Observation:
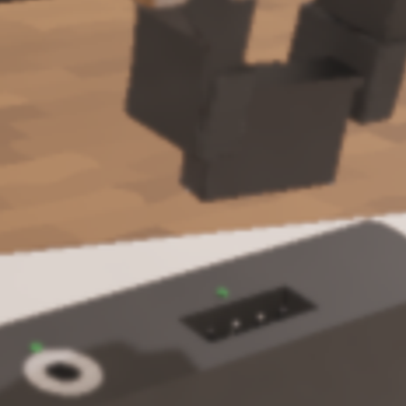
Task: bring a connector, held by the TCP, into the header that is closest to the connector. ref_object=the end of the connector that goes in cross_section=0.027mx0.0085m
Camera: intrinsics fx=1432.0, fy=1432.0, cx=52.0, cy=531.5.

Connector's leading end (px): (257, 184)
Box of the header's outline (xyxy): [175, 284, 321, 344]
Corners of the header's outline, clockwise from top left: (175, 318), (286, 284), (321, 307), (210, 344)
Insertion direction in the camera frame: [-0.12, 0.77, 0.63]
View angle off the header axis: 61°
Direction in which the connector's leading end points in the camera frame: [-0.07, 0.77, 0.63]
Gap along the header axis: 23 mm
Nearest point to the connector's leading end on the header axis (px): (277, 196)
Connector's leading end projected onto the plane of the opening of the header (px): (230, 299)
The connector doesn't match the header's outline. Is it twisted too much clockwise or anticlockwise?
clockwise
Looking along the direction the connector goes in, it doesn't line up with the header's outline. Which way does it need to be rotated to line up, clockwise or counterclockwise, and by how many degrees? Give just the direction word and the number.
counterclockwise 13
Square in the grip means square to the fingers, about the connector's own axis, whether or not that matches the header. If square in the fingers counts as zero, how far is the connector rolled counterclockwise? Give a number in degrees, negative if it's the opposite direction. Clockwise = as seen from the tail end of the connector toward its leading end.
-13
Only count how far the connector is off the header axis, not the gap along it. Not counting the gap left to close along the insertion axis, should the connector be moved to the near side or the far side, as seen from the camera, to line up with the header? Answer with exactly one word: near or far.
near
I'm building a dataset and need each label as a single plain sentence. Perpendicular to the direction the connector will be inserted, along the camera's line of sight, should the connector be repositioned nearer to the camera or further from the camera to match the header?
It should be repositioned nearer to the camera.
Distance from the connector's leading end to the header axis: 5 mm
